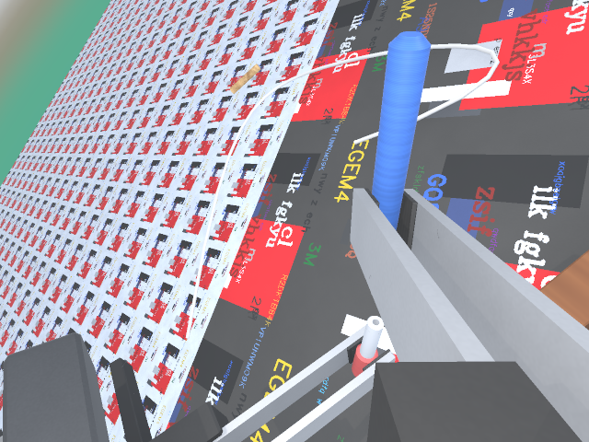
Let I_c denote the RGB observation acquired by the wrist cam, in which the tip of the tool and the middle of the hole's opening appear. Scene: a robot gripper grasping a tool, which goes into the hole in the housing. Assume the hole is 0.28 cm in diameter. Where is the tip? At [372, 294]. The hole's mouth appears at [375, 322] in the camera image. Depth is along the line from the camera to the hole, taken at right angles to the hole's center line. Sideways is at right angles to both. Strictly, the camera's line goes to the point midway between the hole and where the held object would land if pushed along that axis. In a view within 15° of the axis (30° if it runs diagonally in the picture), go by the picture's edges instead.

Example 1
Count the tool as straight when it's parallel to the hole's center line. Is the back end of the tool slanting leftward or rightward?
It slants leftward.

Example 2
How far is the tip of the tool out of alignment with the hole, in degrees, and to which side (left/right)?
3 degrees, right

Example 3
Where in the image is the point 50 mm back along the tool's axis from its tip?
[389, 180]

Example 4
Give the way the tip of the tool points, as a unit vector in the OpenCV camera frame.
[0.05, 0.75, 0.66]

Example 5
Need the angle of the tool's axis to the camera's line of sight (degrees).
38°

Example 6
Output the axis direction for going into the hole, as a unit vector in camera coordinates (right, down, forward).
[-0.01, 0.75, 0.66]

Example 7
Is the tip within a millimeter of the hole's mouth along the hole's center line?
No

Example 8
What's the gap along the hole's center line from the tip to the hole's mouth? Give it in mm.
14.8 mm

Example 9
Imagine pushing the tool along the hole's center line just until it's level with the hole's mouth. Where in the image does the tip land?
[366, 317]

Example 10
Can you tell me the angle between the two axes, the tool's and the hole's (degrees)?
4°
